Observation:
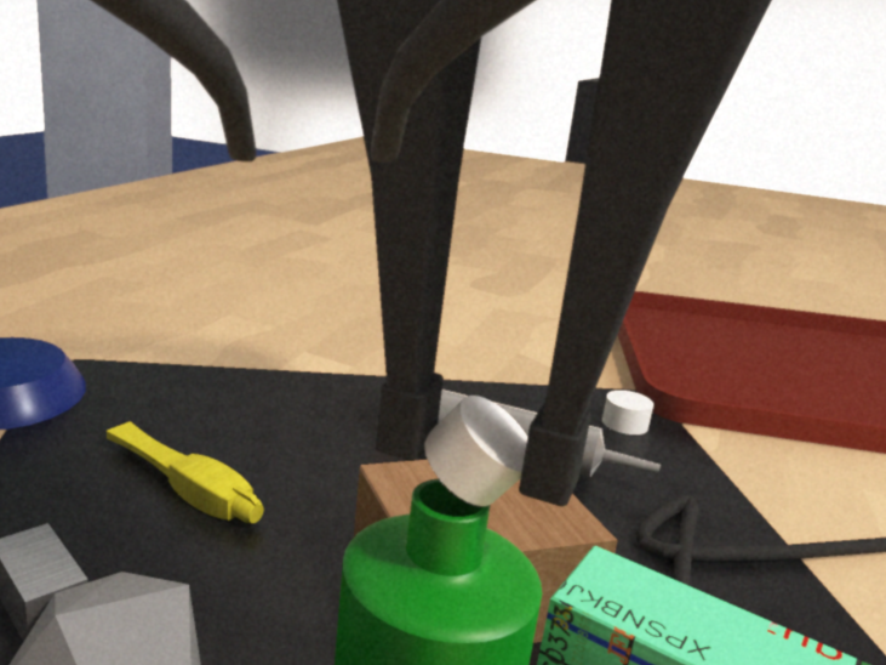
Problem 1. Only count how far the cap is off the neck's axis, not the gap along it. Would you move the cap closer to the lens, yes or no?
Yes
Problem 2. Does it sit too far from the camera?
Yes.
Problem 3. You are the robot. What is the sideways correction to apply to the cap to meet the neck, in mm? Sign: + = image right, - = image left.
-1.2 mm
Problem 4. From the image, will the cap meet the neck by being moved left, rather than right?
Yes
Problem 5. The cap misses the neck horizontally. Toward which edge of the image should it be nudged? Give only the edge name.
left
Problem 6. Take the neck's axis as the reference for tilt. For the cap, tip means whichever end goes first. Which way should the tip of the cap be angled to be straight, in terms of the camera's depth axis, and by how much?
Toward the camera, 7°
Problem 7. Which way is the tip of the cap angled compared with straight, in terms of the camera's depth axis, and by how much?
Away from the camera, 7°
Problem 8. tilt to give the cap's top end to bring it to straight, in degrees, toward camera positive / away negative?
-7°
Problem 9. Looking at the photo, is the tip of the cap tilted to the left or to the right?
To the left.
